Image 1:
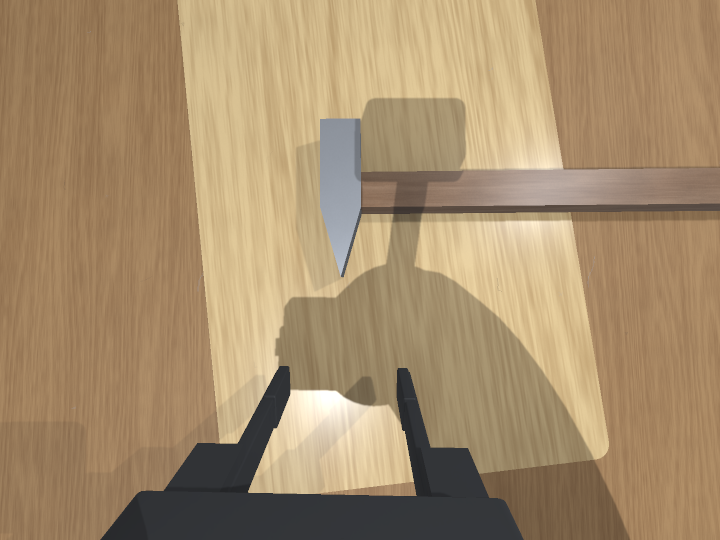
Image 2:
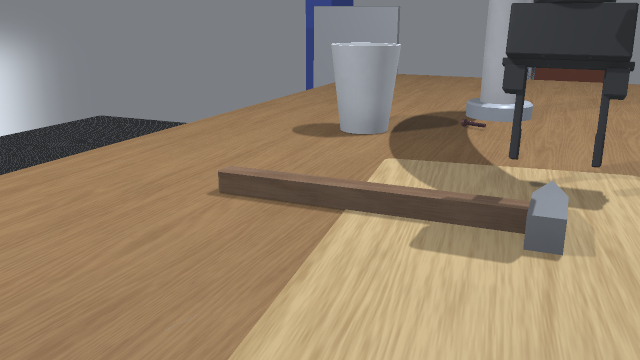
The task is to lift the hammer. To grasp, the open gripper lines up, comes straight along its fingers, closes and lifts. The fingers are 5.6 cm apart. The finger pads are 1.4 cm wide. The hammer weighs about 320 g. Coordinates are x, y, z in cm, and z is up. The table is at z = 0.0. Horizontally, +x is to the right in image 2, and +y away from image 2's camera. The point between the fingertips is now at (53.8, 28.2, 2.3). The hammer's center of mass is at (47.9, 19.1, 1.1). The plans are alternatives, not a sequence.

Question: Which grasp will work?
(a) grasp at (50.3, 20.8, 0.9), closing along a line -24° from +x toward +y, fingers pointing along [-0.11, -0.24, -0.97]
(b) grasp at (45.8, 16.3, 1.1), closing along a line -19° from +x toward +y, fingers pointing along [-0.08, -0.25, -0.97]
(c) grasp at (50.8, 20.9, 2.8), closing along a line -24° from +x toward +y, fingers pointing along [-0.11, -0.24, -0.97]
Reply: (a)
